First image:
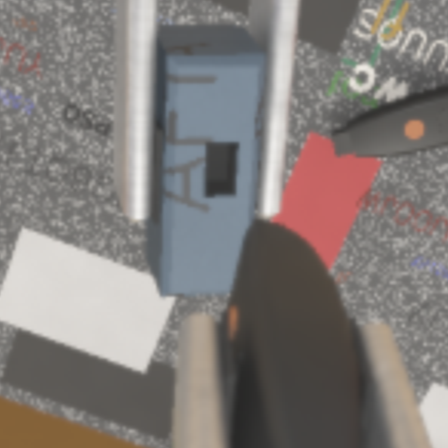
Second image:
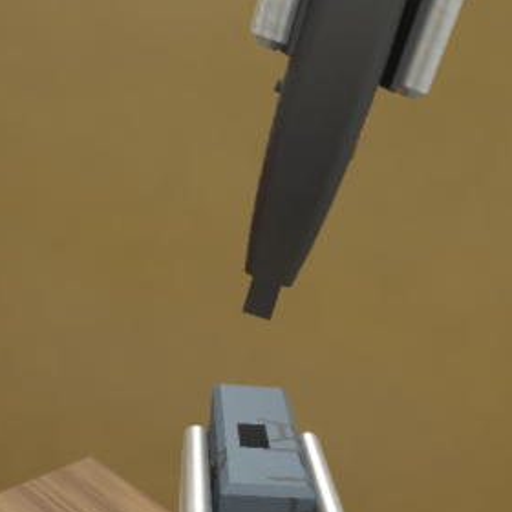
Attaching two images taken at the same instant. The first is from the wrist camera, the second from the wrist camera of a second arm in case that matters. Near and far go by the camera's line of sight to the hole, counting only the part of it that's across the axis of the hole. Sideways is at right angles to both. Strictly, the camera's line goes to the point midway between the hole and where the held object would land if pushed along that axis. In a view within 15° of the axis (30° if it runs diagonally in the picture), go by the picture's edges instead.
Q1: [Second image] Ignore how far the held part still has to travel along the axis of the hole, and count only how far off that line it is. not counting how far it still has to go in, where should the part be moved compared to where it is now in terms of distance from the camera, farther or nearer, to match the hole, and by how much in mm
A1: nearer, 3 mm
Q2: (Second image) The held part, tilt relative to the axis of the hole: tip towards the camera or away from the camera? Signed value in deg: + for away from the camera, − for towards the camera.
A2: 1
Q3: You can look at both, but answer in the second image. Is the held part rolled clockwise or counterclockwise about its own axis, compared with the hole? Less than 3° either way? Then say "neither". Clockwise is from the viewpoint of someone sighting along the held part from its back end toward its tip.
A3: clockwise
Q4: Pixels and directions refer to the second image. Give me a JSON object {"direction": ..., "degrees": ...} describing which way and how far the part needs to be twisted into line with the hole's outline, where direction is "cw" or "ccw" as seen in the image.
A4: {"direction": "ccw", "degrees": 10}
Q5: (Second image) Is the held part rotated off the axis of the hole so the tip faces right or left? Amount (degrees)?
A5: left, 11°
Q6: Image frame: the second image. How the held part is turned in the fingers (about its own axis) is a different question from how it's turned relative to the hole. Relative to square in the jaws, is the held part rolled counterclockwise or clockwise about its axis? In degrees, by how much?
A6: clockwise, 8°
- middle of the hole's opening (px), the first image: [221, 169]
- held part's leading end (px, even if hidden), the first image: [262, 247]
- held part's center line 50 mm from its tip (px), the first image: [294, 444]
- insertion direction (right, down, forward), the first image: [-0.24, -0.52, 0.82]
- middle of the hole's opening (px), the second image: [252, 435]
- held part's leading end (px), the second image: [258, 308]
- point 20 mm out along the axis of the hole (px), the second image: [267, 321]
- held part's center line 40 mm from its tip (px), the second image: [348, 25]
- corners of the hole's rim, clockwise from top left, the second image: [236, 422], [265, 424], [270, 448], [239, 447]
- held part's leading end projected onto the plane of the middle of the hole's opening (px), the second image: [244, 427]
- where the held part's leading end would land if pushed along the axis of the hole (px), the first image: [228, 186]
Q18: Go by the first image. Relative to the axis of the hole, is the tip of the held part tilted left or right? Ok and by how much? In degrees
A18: right, 8°
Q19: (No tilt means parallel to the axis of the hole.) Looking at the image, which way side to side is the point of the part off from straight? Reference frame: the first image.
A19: Right
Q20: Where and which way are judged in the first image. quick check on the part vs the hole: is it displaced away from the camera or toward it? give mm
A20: away from the camera, 3 mm
